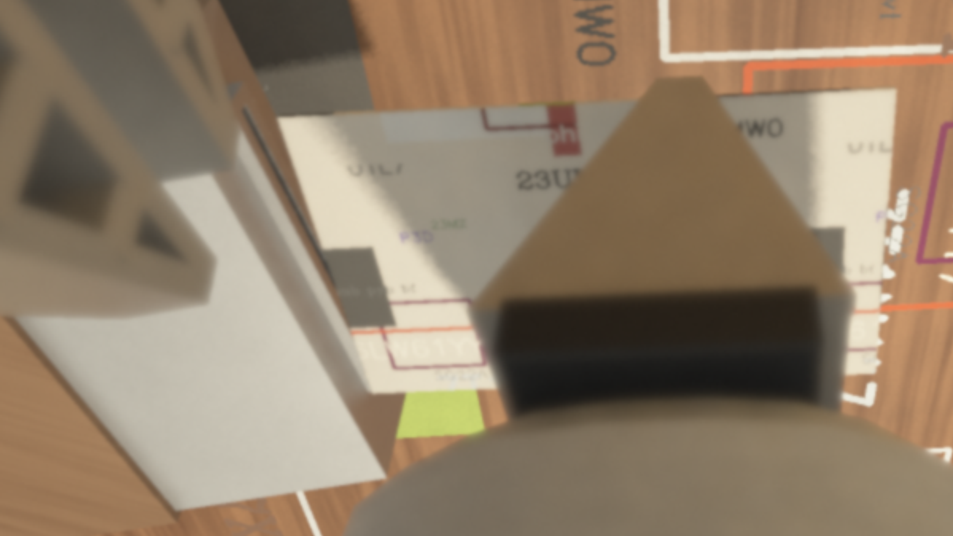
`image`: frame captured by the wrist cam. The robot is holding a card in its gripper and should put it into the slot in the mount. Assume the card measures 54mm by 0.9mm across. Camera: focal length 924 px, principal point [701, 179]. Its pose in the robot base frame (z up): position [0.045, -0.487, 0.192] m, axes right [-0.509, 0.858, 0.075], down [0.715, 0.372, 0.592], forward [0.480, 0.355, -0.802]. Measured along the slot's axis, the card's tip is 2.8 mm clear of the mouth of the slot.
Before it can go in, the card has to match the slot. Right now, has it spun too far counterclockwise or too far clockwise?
clockwise

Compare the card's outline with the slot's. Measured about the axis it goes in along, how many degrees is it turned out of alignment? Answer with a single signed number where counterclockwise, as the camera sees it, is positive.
-4 degrees

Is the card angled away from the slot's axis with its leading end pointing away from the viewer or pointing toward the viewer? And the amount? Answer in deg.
0°

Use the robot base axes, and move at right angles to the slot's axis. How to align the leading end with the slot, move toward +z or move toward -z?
-z

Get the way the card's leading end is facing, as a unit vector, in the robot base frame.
[0.55, -0.83, -0.07]

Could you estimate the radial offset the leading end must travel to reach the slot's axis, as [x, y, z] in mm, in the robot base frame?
[-0.2, -0.1, -4.3]

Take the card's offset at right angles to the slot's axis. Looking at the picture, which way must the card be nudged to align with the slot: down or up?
Up

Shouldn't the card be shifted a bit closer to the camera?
No

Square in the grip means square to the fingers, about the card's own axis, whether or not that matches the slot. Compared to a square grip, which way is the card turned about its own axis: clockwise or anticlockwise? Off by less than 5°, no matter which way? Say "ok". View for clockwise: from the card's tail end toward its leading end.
Clockwise

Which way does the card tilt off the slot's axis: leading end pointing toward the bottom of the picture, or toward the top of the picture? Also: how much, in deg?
Up, 7°

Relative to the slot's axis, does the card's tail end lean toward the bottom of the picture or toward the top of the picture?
Down

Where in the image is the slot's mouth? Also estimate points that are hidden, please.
[319, 251]

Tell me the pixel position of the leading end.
[329, 268]

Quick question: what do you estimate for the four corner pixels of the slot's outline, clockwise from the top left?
[247, 106], [379, 361], [377, 369], [243, 113]

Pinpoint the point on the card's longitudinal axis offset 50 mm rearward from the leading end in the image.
[650, 254]

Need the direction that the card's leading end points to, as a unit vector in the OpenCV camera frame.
[-1.00, 0.04, 0.02]

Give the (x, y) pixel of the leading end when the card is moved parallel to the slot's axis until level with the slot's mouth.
[312, 270]

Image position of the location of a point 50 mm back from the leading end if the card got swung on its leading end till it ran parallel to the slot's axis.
[646, 217]
